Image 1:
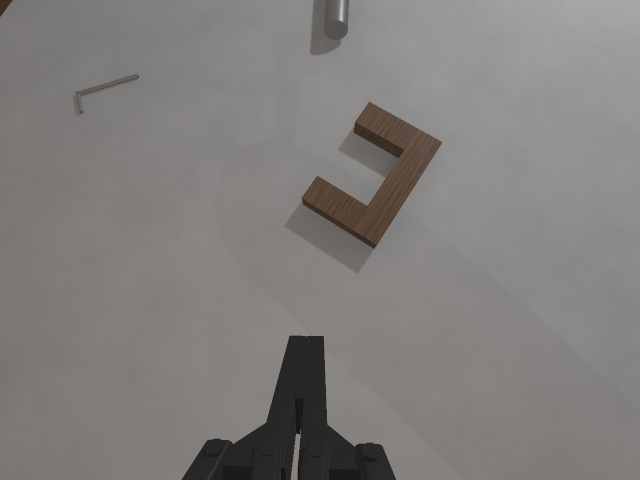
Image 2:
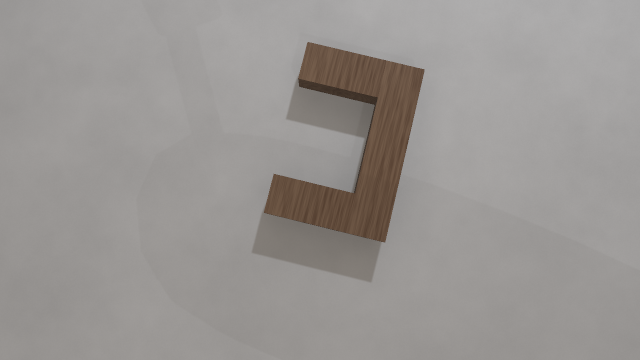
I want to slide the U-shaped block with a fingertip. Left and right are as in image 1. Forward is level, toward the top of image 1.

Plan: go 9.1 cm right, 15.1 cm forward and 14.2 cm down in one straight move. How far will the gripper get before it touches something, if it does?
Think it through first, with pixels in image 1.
Path of the gripper's tip: [306, 351] to [411, 170]
Height above the table: 15.2 cm to 1.0 cm
After 20.5 cm, a finger hits the U-shaped block at [398, 187].
Answer: About 20.5 cm
